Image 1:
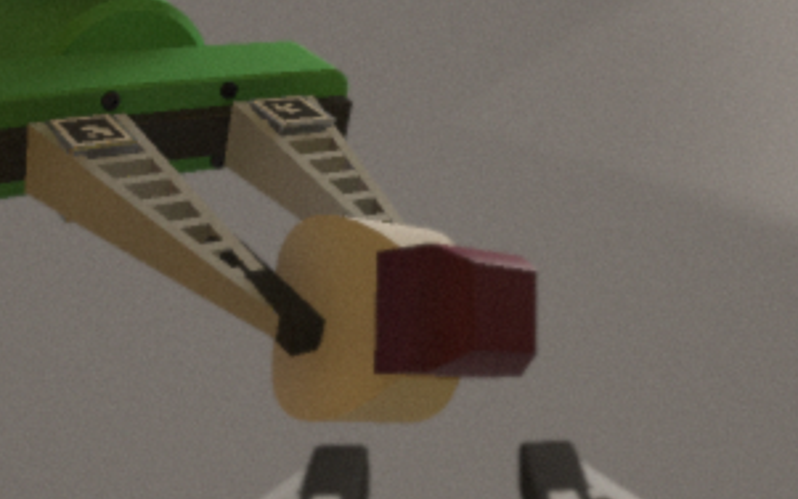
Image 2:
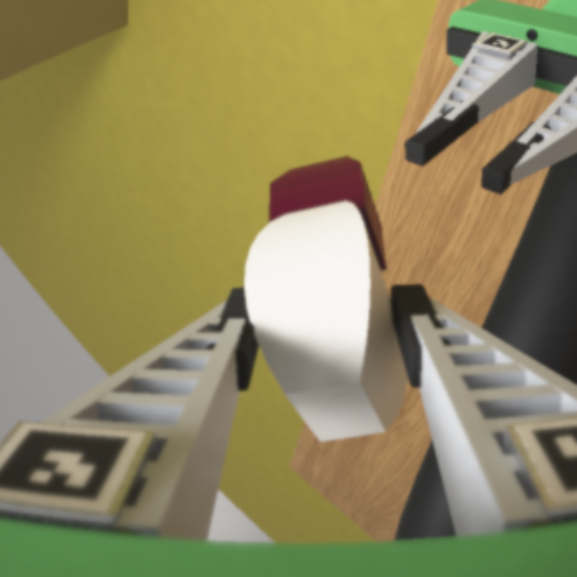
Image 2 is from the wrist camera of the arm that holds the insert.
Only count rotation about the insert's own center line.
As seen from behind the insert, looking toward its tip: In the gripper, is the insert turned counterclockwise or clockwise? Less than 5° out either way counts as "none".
counterclockwise
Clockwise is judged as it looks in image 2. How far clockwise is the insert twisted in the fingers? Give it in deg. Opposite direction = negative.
-15
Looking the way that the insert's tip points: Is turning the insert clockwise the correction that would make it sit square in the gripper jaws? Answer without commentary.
yes
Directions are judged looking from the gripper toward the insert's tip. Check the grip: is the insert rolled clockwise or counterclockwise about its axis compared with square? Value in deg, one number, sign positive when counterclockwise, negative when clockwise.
15
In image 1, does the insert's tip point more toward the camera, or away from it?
toward
